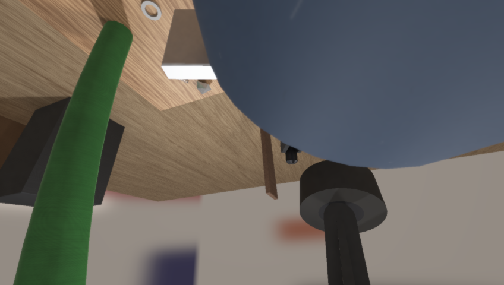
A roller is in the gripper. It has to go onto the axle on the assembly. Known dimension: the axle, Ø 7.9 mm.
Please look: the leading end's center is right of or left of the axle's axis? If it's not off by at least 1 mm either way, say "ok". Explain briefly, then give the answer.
Leading end at [335, 183], axle at [291, 163]
Gap along the axis ≈ 13.7 mm
Pushed straight on, it lands at [332, 161]
Its miss has a component of 40.3 px right
Scale that way ≈ 1.6 px/mm
Offset = 40.3 / 1.6 = 25.2 mm
Answer: right

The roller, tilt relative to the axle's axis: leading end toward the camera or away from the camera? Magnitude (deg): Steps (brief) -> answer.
If it were straight, the roller would be seen about 85° from end-on
It's seen about 50° from end-on
Its tail end leans 85 - 50 = 35° toward the camera, so its leading end points away from the camera
Answer: 35 degrees away
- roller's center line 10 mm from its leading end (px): [337, 196]
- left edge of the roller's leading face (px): [299, 183]
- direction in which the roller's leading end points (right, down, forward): [0.19, -0.62, 0.76]
